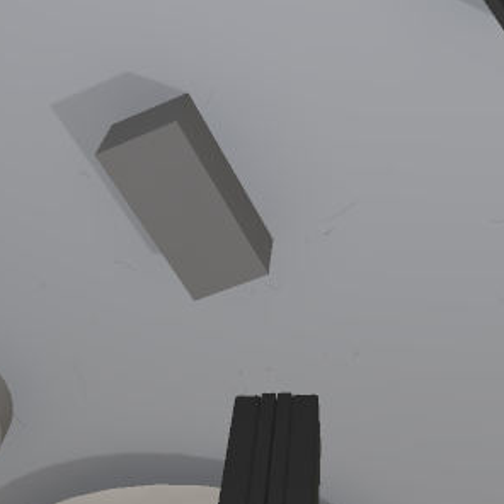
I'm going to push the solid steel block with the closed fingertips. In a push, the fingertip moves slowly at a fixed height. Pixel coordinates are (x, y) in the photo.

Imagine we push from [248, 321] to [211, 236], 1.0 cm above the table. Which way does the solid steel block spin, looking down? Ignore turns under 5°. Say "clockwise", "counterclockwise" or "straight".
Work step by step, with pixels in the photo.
In the photo, it goes mostly up.
The center of mass is at [191, 200]. Projected to the push's height, it's at [192, 196].
The push's line passes through the center of mass.
Pushing up, through the center of mass, slides it with almost no turn.
Answer: straight
